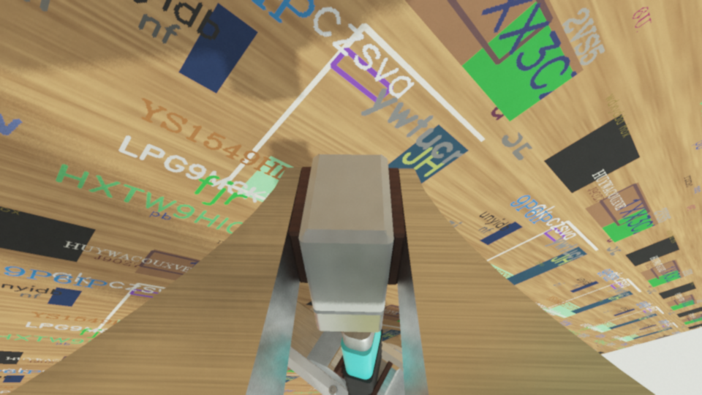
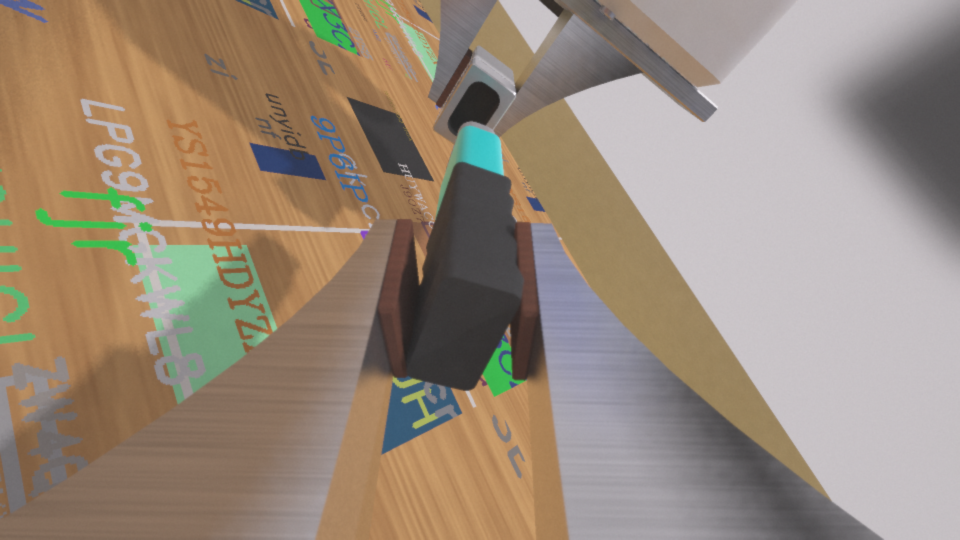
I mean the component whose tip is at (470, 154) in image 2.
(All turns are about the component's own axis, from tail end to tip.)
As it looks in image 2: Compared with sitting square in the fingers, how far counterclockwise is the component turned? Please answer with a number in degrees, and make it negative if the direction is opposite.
-18.6

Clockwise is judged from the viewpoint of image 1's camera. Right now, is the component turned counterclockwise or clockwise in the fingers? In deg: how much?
18.6° counterclockwise

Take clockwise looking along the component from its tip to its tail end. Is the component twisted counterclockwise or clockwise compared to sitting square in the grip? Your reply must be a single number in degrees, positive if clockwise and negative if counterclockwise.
-18.6
